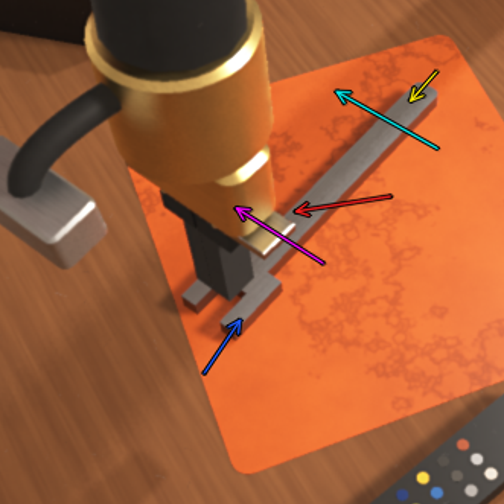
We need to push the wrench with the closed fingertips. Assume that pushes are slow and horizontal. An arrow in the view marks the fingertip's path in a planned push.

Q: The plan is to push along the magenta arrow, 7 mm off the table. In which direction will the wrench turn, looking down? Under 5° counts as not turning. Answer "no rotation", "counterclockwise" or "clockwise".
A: clockwise
